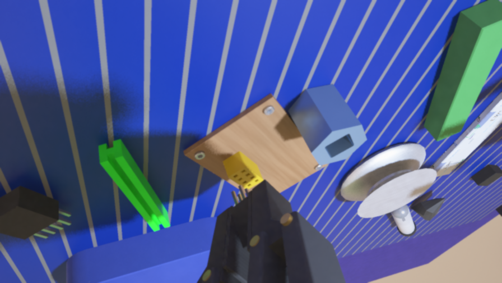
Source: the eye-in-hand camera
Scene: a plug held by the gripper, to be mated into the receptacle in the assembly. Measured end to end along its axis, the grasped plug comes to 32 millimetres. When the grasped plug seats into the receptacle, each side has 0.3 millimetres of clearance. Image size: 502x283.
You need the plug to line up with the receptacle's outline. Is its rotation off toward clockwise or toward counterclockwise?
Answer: It's off toward counterclockwise.

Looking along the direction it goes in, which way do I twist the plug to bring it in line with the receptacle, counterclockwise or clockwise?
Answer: Twist it 8° clockwise.

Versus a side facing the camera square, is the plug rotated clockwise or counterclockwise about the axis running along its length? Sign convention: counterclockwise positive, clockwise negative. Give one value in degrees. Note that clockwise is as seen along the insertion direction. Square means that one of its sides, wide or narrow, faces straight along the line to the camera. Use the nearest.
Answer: +28

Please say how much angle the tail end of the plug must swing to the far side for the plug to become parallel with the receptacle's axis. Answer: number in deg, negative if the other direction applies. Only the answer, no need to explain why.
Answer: +5

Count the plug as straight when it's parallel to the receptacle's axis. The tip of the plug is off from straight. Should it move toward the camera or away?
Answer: toward

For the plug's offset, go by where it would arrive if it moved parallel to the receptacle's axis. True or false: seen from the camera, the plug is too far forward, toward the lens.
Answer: True

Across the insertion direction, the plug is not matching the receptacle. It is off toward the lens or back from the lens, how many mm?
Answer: Toward the lens, 3.8 mm.

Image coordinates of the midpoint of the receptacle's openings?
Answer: (246, 178)

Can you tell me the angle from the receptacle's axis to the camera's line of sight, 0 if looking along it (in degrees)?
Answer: 59°

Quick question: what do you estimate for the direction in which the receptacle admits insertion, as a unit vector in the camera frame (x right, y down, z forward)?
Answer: [-0.32, -0.74, 0.59]

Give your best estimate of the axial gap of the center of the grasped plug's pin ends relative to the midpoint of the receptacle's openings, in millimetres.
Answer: 10.2 mm

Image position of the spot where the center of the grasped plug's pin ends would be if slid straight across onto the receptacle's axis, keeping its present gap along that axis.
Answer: (252, 194)

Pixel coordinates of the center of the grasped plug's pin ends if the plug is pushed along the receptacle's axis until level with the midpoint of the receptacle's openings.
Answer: (239, 177)

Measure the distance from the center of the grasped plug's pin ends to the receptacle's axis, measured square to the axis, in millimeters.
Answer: 4.9 mm
